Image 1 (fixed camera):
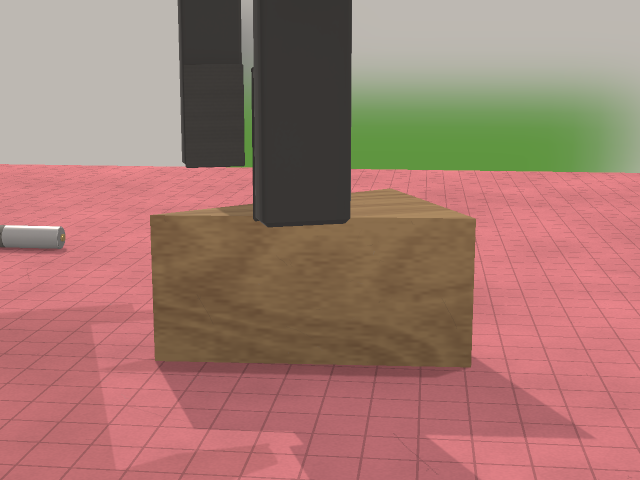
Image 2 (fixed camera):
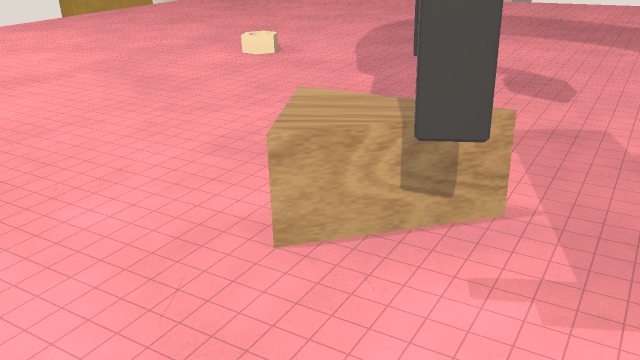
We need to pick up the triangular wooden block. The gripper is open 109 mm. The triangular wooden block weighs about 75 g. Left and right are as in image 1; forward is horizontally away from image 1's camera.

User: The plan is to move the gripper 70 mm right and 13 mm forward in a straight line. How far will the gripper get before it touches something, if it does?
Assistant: All the way
